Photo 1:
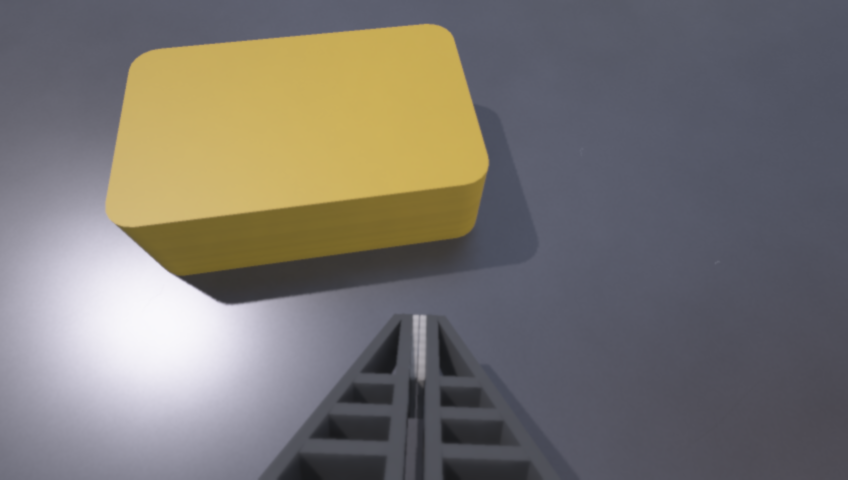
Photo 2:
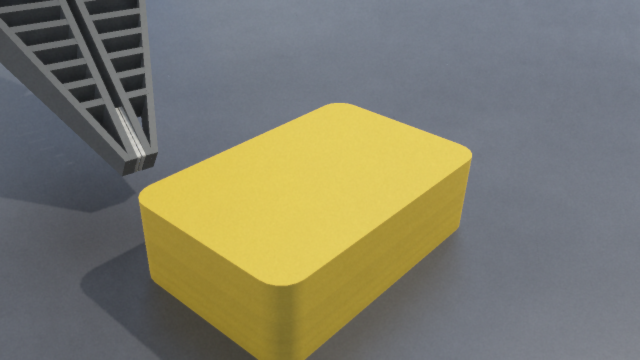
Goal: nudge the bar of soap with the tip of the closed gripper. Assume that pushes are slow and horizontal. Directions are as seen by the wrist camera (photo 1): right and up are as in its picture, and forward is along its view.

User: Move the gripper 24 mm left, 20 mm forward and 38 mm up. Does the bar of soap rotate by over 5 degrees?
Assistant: No.

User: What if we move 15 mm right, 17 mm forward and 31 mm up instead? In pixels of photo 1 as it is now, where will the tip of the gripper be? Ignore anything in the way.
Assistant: [476, 203]

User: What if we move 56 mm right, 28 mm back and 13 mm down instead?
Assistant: [761, 445]

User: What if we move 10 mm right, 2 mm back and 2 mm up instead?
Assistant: [465, 326]

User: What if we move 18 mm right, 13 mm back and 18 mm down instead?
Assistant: [507, 435]

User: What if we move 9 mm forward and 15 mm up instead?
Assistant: [419, 262]
